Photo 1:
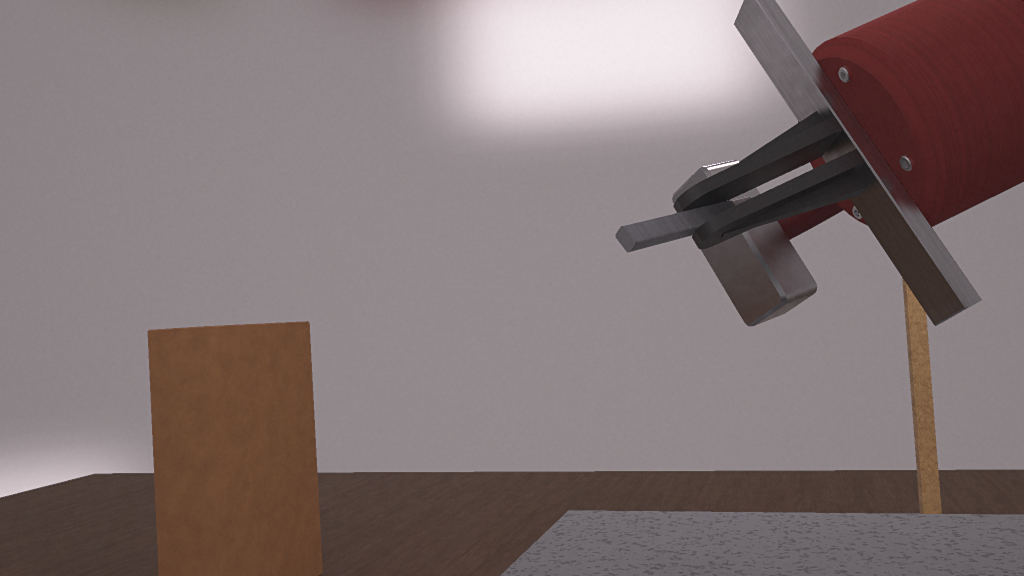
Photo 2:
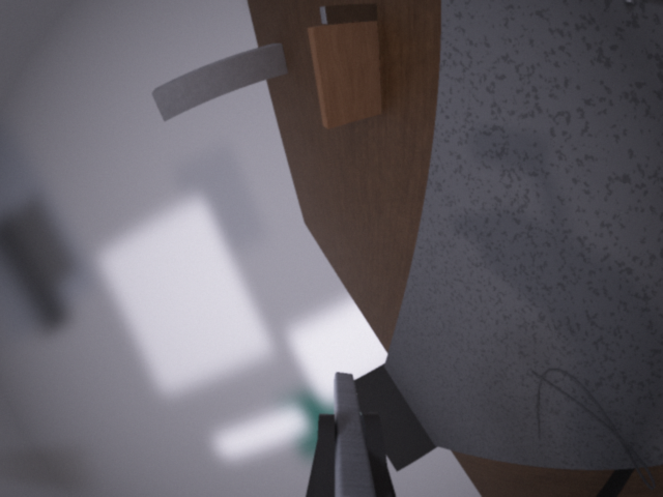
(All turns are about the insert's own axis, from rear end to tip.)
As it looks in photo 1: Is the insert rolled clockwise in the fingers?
no

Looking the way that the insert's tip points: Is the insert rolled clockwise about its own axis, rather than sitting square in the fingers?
yes
